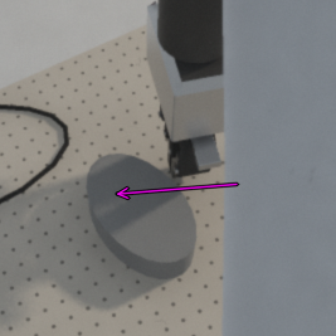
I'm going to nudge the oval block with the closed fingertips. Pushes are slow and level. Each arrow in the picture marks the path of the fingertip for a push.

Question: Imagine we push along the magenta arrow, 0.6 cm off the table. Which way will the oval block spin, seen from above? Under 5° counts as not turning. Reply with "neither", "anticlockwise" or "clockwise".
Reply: anticlockwise

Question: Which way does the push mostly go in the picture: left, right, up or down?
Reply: left

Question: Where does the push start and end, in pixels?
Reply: From (237, 184) to (117, 193)
